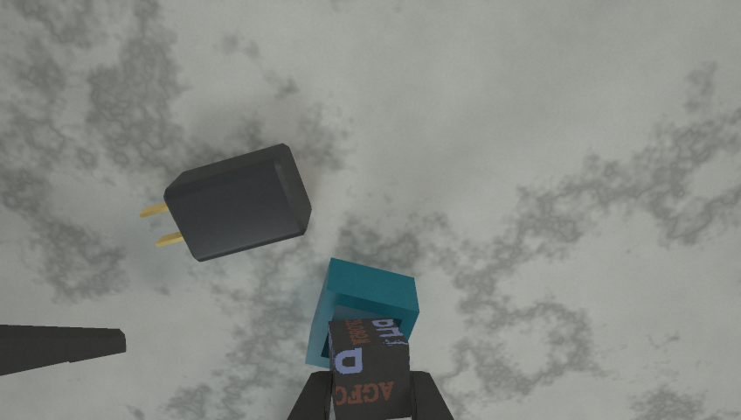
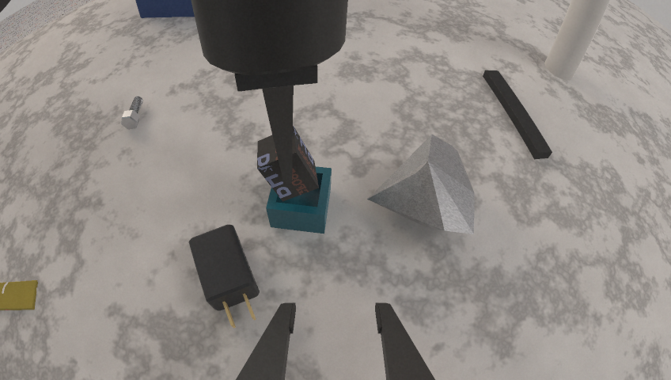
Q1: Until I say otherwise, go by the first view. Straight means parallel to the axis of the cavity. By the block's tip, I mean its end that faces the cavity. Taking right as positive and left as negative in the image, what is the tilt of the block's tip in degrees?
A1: -8°

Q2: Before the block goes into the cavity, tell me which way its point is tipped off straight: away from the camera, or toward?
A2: Away

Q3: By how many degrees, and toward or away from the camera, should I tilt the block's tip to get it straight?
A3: 22 degrees, toward the camera.

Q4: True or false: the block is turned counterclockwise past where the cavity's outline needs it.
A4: True
